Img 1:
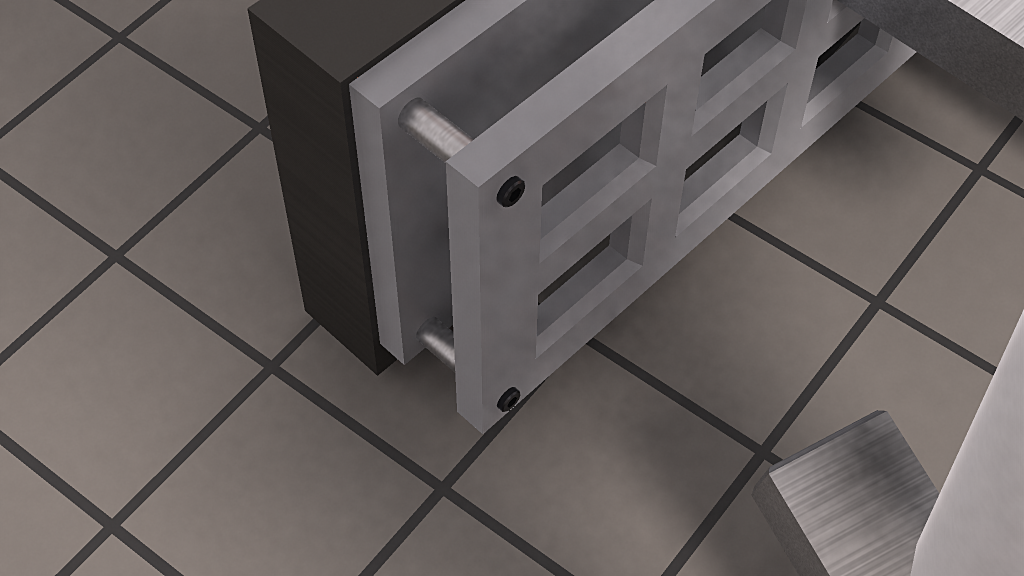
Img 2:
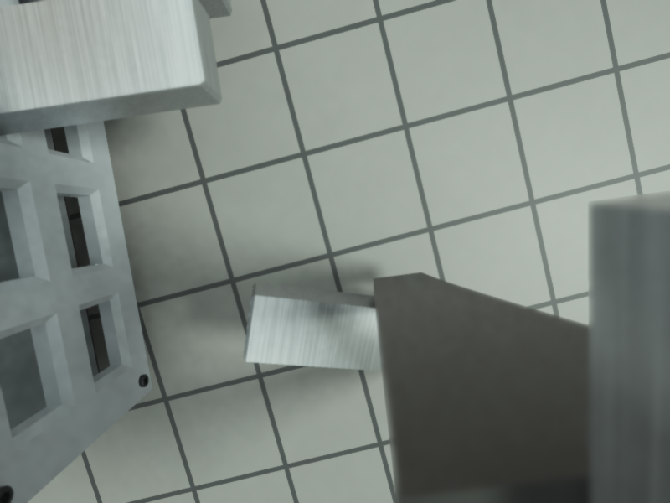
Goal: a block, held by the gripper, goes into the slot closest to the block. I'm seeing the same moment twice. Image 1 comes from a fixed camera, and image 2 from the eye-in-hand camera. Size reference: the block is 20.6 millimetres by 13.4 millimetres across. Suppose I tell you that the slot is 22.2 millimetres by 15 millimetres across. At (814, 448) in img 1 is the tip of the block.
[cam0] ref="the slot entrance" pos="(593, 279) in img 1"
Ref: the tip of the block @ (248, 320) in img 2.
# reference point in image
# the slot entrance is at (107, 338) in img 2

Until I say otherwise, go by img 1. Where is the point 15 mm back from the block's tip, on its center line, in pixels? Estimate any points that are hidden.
(868, 536)
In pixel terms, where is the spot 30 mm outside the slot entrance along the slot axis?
(735, 392)
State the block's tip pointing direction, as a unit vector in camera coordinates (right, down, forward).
[-0.47, -0.83, 0.30]
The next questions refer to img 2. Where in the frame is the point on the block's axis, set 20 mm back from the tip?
(311, 326)
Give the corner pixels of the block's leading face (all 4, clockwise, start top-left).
(252, 285), (251, 297), (243, 357), (245, 340)
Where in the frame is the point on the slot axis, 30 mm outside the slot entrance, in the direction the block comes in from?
(201, 326)
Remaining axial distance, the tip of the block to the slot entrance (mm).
45.0 mm
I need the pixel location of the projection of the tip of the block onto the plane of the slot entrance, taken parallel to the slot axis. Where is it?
(105, 338)
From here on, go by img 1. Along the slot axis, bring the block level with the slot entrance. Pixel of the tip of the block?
(595, 274)
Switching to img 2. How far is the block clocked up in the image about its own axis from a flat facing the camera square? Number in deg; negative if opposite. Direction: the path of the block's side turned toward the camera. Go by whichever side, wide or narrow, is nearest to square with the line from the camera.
-21
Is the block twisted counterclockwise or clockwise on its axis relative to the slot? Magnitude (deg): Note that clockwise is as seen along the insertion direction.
6° counterclockwise
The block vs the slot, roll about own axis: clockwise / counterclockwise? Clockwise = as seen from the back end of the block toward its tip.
counterclockwise
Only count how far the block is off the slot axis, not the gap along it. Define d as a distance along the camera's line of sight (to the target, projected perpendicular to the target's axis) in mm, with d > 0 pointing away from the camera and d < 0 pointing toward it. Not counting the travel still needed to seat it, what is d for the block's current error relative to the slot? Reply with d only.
-1.2
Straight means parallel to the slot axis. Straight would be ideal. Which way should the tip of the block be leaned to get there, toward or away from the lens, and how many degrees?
Away from the lens, 16°
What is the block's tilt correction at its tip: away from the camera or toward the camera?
The tip needs 16° away from the camera.
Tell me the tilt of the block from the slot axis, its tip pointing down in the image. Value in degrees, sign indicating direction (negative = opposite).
-13
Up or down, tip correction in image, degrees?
Down 13°
